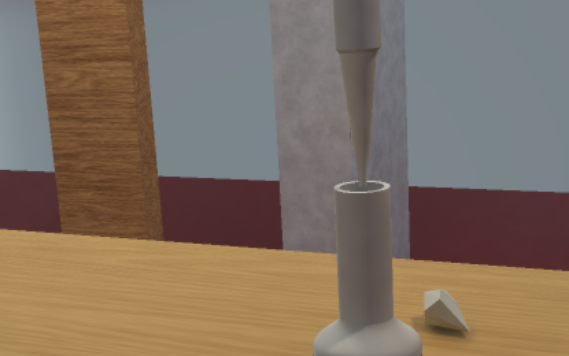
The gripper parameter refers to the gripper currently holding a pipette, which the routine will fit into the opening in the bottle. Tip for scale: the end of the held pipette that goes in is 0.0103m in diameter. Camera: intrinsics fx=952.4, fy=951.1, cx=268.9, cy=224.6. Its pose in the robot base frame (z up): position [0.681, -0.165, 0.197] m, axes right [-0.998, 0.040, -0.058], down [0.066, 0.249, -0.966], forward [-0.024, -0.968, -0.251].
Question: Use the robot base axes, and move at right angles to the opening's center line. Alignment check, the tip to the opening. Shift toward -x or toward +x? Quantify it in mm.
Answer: +x, 0.2 mm

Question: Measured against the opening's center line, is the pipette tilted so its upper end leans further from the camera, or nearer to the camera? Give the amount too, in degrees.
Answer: 0°

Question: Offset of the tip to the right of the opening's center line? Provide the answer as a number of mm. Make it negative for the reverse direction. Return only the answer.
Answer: +0.2

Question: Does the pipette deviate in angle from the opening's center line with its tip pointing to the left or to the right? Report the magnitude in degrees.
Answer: 0°

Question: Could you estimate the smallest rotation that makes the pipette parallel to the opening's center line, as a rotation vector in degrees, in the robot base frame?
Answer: [0, 0, 0]

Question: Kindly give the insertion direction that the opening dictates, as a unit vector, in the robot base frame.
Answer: [0.00, 0.00, -1.00]

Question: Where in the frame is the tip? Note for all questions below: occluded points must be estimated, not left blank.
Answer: (362,186)

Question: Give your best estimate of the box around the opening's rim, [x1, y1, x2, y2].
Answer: [339, 181, 384, 191]

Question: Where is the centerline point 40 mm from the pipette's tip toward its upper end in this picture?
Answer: (357,38)

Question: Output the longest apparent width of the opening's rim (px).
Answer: 45 px

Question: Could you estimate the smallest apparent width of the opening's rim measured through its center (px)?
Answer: 10 px

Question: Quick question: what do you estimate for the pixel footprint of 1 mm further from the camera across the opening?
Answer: 0.8

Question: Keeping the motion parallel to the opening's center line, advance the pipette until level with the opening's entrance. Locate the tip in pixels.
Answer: (362,186)
